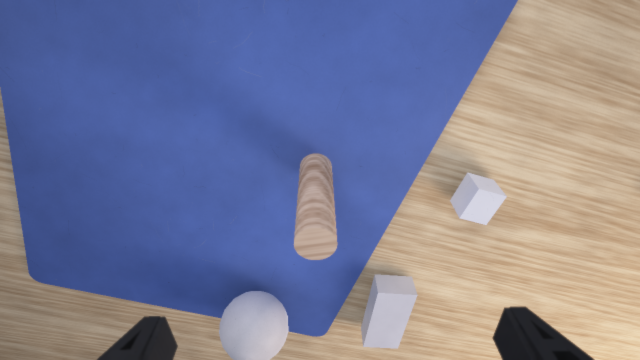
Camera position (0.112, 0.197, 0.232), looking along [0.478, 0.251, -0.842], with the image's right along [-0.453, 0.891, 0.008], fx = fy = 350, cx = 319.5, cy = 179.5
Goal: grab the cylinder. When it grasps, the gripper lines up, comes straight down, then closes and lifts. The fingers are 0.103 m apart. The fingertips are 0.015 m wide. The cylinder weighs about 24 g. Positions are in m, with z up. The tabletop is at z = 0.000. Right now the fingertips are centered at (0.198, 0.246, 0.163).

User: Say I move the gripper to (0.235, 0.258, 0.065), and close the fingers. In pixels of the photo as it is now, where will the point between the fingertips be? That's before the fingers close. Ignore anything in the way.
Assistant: (316, 222)

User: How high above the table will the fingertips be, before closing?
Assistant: 0.065 m

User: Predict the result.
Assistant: It's held firmly, and lifts cleanly.

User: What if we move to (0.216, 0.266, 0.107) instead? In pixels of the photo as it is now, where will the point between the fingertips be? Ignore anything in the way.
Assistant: (346, 255)

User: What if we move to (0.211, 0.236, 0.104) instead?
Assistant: (297, 225)

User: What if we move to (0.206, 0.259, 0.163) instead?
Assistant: (355, 350)

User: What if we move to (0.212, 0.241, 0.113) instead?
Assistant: (304, 240)

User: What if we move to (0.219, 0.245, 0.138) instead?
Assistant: (305, 300)
